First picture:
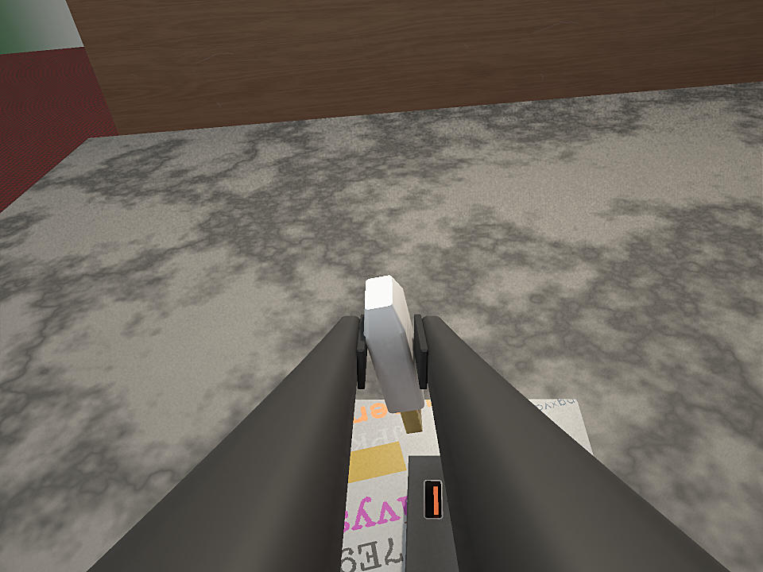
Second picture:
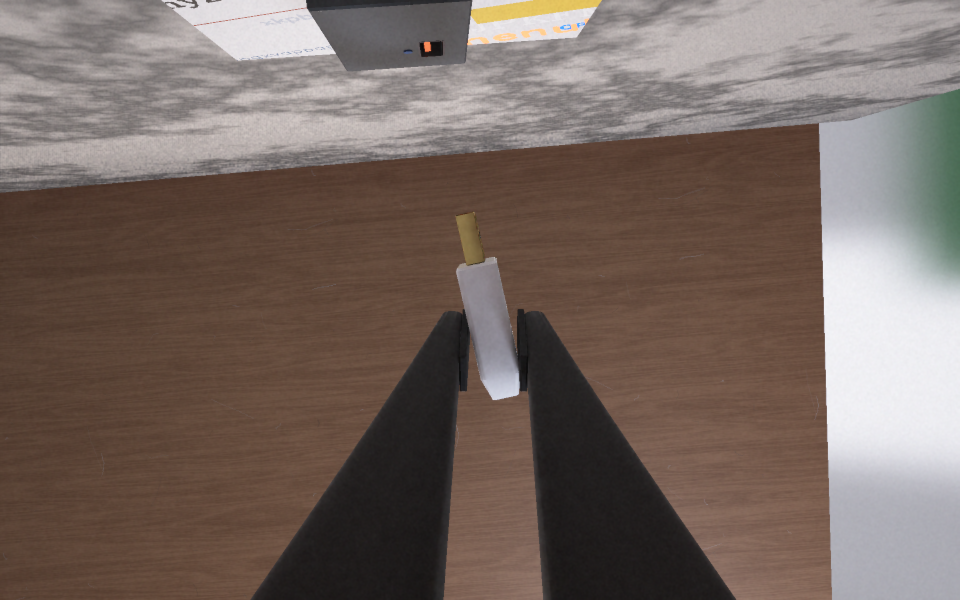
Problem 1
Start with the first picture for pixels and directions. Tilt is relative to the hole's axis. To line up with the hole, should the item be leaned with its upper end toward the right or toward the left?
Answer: Its upper end should be leaned toward the right.
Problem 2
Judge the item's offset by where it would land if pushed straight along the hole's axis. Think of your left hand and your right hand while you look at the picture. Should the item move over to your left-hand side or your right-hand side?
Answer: It should move over to the right-hand side.
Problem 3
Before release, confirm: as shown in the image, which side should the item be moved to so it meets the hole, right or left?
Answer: Right
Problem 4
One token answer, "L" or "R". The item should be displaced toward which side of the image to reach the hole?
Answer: R
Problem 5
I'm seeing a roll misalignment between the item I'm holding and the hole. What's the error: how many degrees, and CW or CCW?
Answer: 4° CCW
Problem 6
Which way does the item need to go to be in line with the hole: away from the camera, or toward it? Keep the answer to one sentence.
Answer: It needs to go toward the camera.
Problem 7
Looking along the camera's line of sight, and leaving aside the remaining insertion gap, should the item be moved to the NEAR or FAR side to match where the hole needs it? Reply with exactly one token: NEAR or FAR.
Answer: NEAR
